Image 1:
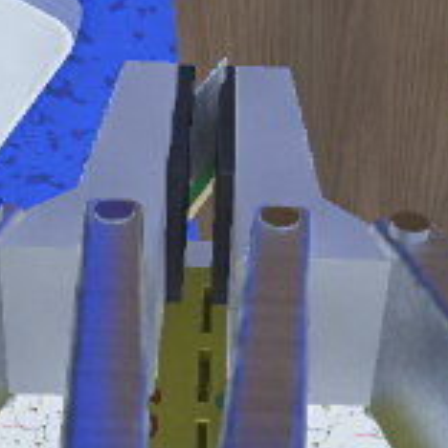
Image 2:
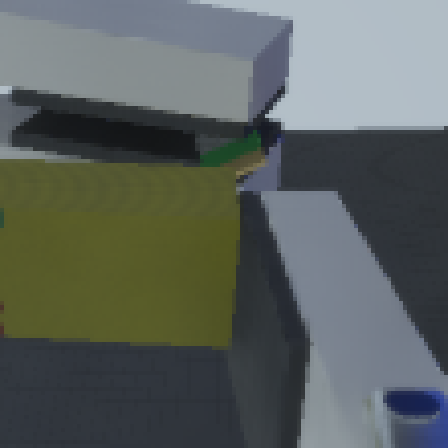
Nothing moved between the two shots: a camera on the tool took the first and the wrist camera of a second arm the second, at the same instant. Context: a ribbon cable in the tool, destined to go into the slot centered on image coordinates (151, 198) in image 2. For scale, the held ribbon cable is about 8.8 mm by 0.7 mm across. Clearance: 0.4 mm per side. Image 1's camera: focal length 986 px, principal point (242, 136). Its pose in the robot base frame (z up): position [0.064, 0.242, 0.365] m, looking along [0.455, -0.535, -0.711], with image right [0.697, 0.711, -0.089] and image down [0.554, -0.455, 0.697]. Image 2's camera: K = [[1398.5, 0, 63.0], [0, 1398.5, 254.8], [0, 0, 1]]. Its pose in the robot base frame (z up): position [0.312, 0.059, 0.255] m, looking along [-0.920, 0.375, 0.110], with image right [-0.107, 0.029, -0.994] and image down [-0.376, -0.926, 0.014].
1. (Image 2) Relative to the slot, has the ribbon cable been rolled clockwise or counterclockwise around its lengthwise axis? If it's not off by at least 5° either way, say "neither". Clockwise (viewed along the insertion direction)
Clockwise
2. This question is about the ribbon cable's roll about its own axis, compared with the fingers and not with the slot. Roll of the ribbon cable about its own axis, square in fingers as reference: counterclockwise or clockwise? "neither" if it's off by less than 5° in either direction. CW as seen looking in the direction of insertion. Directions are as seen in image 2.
Clockwise
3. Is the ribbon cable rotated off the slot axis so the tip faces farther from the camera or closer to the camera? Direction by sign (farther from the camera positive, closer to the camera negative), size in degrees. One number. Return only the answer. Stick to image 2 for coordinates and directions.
+2
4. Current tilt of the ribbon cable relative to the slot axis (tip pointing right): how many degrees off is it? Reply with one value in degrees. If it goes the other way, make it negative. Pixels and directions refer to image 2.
+3
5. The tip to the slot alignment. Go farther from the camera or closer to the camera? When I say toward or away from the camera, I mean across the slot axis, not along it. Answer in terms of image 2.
Closer
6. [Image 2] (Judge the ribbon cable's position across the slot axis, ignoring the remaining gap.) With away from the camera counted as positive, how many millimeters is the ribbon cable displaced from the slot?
3.7 mm
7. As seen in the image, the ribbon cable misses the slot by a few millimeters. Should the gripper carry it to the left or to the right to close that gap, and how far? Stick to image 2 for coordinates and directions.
To the left, 10.7 mm
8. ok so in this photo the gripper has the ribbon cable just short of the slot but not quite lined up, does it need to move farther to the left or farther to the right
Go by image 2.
farther to the left
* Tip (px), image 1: (197, 207)
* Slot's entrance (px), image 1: (207, 307)
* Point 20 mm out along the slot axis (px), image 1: (211, 238)
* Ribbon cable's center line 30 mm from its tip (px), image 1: (209, 89)
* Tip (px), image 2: (235, 175)
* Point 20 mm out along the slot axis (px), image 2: (152, 138)
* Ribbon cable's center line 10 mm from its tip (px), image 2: (228, 145)
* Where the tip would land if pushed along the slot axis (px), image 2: (240, 221)
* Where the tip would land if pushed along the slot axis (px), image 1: (195, 257)
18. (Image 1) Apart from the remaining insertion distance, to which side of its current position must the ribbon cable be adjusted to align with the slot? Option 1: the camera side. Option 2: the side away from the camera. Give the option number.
1
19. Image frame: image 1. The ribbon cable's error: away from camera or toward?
Away from the camera.
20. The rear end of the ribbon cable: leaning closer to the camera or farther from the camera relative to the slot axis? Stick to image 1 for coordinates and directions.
Closer
